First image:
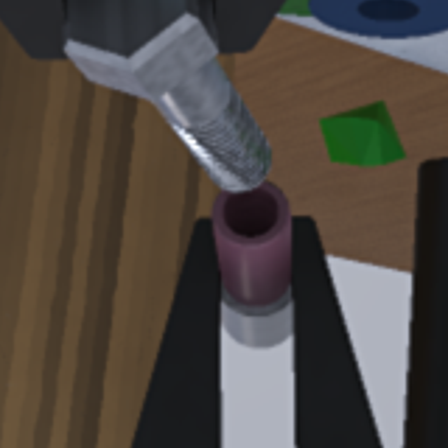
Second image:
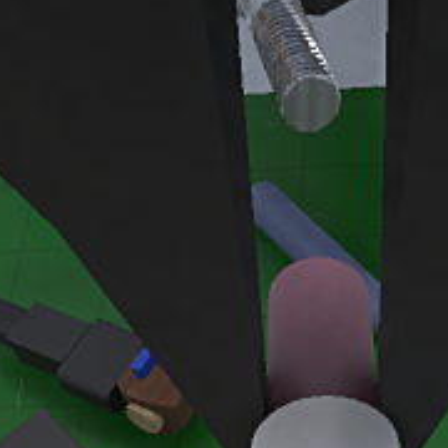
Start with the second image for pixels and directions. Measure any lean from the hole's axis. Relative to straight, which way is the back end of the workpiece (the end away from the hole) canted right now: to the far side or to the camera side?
Camera side

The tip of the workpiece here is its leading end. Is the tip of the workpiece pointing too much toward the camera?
No

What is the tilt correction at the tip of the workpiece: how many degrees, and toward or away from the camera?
6° toward the camera

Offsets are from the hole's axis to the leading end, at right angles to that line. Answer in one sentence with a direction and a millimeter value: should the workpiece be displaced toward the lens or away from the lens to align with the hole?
It should be displaced 7.5 mm away from the lens.

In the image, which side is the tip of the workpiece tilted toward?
Right

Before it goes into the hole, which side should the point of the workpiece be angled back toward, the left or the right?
It should be angled back toward the left.
